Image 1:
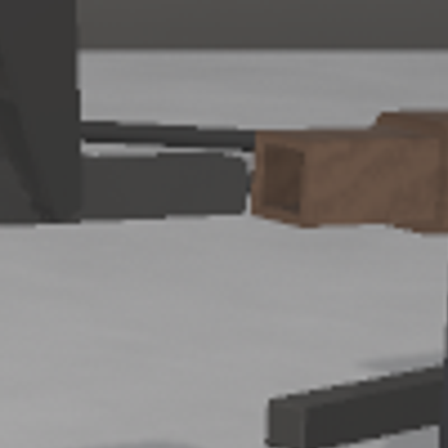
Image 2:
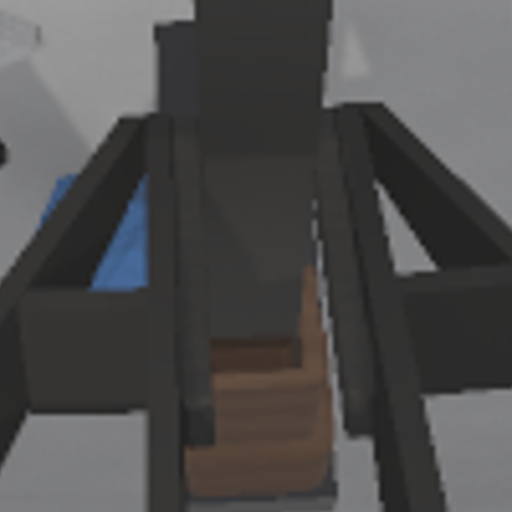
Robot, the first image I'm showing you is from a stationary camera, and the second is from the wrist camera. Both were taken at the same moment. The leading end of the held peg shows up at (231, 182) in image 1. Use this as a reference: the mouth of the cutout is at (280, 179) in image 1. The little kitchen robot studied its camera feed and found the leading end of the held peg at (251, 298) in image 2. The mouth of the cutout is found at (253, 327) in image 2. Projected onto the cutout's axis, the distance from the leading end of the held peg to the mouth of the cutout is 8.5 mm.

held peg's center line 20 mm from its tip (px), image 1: (110, 187)
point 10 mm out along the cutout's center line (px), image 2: (254, 294)
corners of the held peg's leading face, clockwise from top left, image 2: (212, 265), (286, 262), (291, 330), (215, 334)
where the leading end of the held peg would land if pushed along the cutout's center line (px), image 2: (251, 325)
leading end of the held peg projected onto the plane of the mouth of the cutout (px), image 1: (281, 180)
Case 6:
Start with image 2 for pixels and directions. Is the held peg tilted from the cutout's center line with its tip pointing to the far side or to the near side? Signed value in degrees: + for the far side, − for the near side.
0
